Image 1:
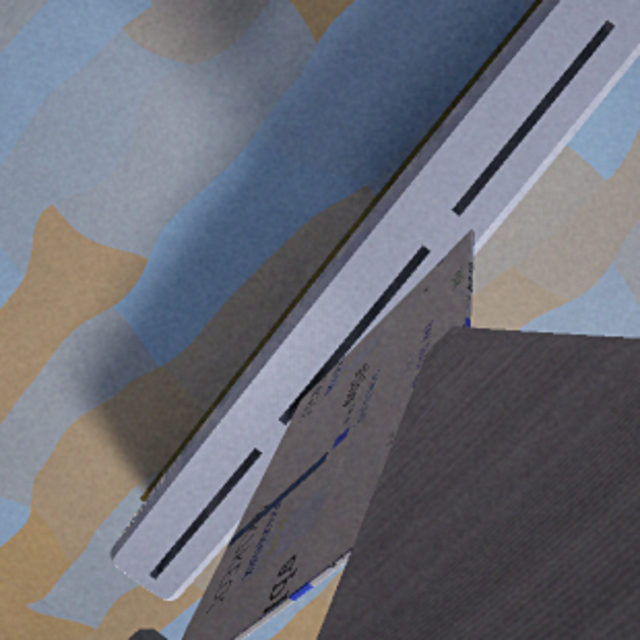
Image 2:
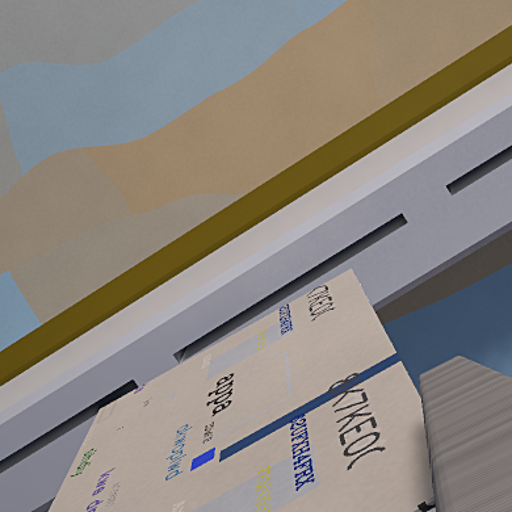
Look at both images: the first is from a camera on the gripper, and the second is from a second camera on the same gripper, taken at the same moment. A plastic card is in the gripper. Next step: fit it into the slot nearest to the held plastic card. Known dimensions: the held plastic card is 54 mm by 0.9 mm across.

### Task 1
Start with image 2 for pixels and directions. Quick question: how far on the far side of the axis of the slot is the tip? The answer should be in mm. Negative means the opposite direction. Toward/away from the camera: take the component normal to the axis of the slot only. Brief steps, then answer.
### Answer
Image 2: tip at [226, 340], slot at [288, 289]
Image 1: tip at [383, 320], slot at [351, 339]
Let g be the gap along the axis, d the offset away from image 2's camera, and s the offset to the right in image 2
s ≈ -8.5 mm
In image 2 it looks 11.6 mm out along the axis: 0.3 g + 0.95 d + 0.08 s = 11.6
In image 1 it looks -5.9 mm out along the axis: 0.32 g - 0.89 d + 0.31 s = -5.9
Solving: g = 13.7 mm, d = 8.6 mm
So: 8.6

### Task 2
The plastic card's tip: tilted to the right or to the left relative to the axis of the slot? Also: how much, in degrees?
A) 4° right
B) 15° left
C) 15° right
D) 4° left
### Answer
D

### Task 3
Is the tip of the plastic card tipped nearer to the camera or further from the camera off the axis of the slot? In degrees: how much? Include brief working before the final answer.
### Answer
If it were straight, the plastic card would be seen about 22° from end-on
It's seen about 17° from end-on
Its rear end leans 22 - 17 = 5° nearer to the camera, so its tip points further from the camera
So: further, 5°

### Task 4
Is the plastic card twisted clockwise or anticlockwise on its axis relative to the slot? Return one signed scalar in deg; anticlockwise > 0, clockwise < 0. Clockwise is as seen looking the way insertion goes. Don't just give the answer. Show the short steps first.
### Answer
Across its tip, its midline runs from [107, 407] to [346, 273]
Matched to the slot, that would run from [112, 414] to [341, 265]
So it's rolled about 4° clockwise
So: -4

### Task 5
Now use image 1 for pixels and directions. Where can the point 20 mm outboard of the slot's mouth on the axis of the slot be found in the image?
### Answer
[341, 369]

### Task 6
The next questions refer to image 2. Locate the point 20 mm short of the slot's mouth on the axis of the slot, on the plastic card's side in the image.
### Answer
[280, 322]

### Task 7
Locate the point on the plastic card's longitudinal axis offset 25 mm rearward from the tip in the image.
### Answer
[220, 387]

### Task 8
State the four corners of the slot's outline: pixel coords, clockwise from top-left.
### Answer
[172, 354], [401, 213], [407, 222], [179, 363]

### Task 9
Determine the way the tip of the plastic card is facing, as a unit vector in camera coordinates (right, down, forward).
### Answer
[-0.07, -0.12, 0.99]

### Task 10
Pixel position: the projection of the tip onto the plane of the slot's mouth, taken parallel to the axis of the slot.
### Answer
[236, 316]

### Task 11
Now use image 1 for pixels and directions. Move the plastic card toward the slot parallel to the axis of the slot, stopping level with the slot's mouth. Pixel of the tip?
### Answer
[386, 303]

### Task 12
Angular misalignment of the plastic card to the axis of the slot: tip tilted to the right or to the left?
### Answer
right

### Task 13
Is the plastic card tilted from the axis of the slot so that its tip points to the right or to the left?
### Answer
right
